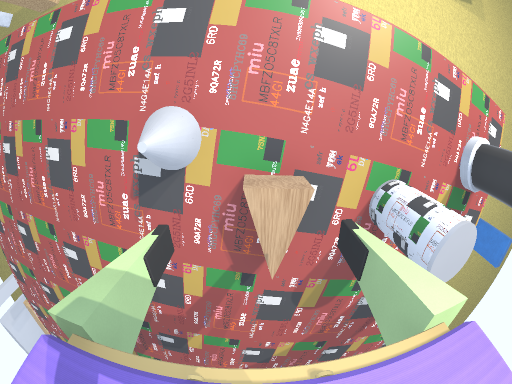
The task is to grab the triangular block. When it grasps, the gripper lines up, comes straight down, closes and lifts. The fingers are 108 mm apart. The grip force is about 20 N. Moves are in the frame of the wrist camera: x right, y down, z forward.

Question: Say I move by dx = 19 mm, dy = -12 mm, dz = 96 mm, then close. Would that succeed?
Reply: Yes
